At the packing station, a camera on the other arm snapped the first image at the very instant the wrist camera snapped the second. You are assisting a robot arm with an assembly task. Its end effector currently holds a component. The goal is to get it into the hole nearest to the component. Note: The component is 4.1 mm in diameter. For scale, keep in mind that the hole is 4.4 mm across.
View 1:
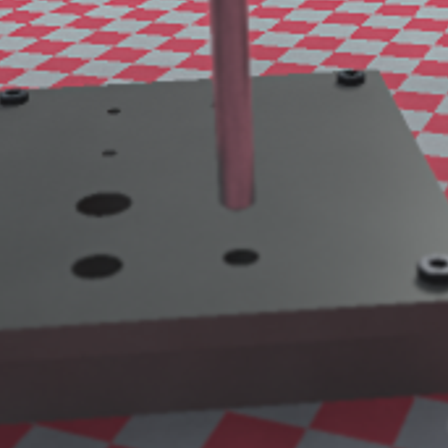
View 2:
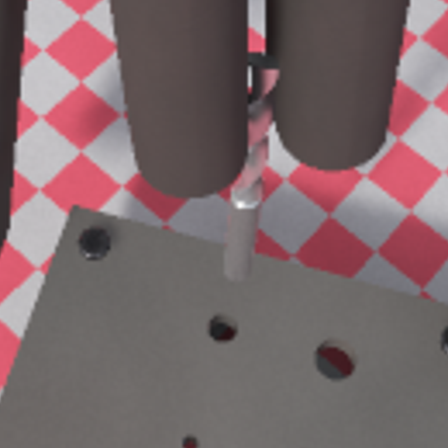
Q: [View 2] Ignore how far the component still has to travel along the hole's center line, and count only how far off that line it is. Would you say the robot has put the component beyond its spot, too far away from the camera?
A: Yes
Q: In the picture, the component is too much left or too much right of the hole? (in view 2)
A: Too much right
